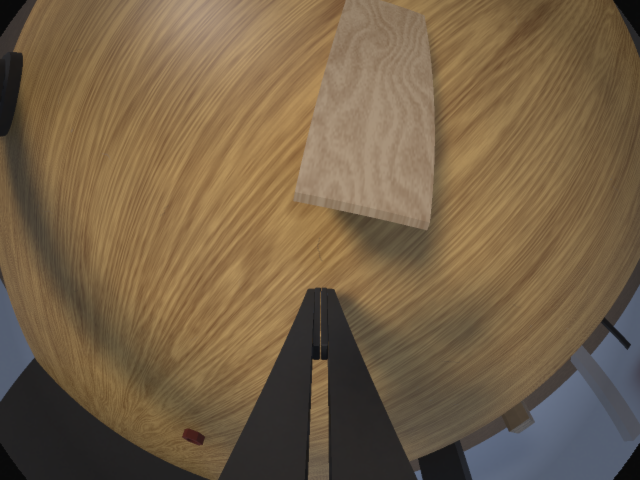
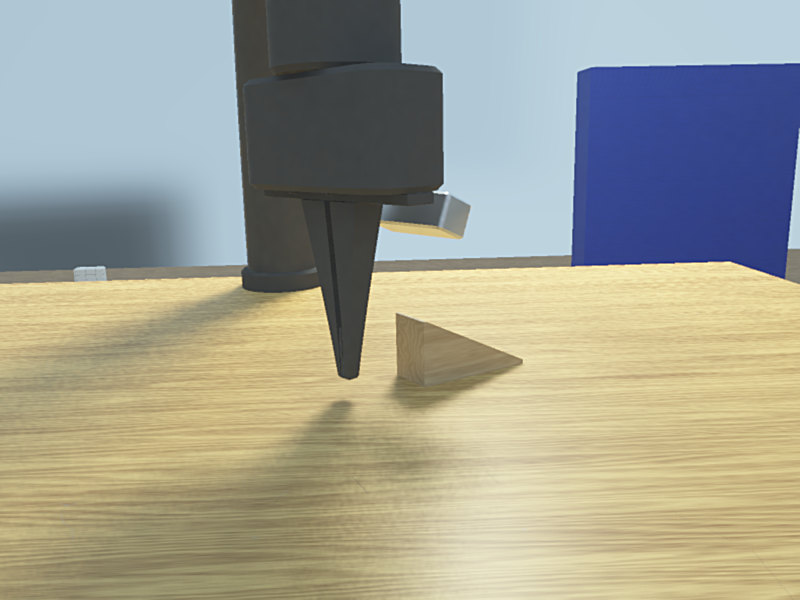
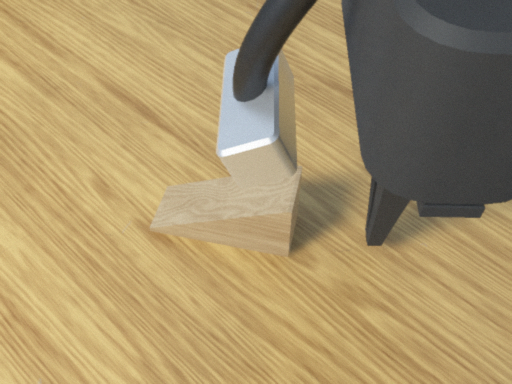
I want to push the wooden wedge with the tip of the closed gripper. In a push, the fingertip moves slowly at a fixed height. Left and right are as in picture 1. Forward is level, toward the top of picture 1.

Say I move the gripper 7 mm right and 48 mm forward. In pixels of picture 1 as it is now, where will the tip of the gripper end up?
[342, 174]

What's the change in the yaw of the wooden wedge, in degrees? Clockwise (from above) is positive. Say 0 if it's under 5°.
0

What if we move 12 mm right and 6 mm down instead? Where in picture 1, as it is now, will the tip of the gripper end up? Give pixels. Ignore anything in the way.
[349, 286]
